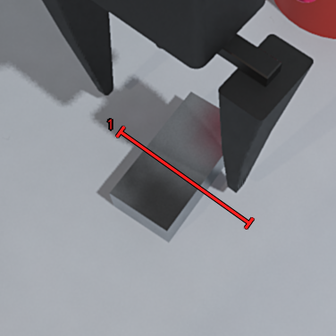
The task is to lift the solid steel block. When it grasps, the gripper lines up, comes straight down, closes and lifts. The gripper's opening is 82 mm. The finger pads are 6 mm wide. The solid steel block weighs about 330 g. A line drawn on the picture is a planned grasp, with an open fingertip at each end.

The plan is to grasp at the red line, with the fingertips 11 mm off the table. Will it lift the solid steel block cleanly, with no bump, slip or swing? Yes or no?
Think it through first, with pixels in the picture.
Open fingertips: (120, 131) and (249, 223)
Way in: clear.
The fingers overlap it by 7 mm from their tips.
Width at the pads: 34 mm
Once gripped, the pads press on it head-on.
Weight: about 330 g
Center of mass: (180, 164), 5 mm horizontally from the middle of where it's gripped
The pads can hold that.
Answer: Yes
